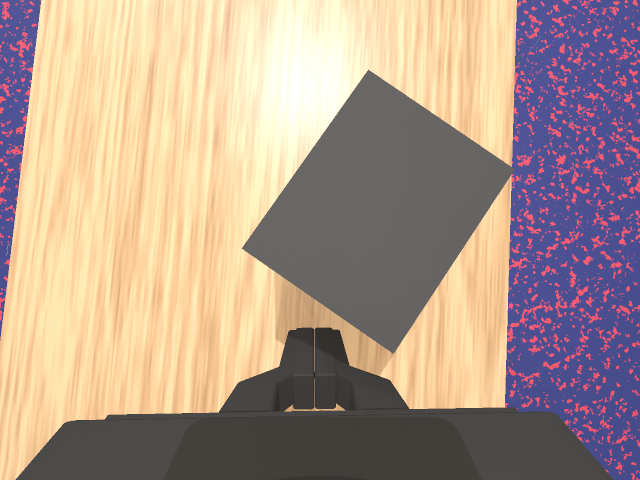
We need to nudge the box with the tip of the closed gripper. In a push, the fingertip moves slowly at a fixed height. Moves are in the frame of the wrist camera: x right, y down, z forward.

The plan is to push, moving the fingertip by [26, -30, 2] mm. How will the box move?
It slides, and turns counterclockwise by about 25° (seen from above).
